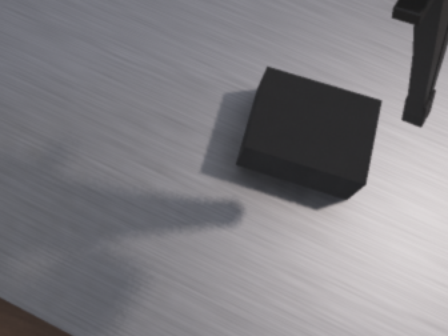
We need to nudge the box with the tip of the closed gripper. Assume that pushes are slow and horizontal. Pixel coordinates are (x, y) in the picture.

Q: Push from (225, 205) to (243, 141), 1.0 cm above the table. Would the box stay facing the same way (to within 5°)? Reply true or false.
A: false
